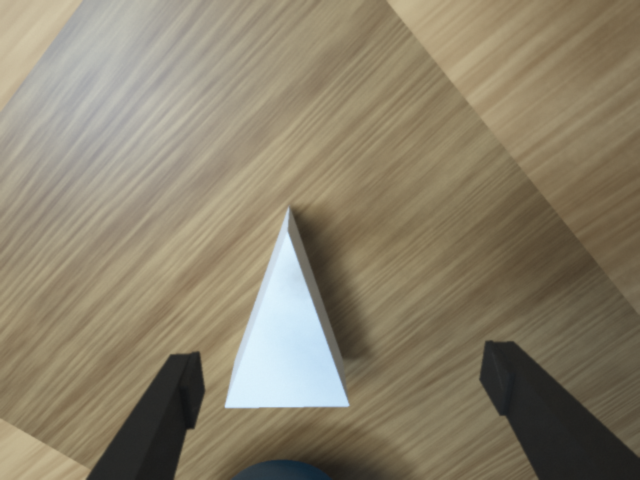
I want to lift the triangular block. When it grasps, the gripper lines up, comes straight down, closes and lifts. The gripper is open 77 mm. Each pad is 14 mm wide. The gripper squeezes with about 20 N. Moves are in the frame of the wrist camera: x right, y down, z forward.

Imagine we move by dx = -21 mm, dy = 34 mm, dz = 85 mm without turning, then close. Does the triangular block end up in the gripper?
Yes

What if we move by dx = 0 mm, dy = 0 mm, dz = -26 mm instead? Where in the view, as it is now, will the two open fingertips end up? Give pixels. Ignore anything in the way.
(169, 408) and (526, 393)

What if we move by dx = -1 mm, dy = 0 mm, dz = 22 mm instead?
(218, 350) and (453, 341)

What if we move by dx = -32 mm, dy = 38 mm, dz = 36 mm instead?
(140, 445) and (354, 435)
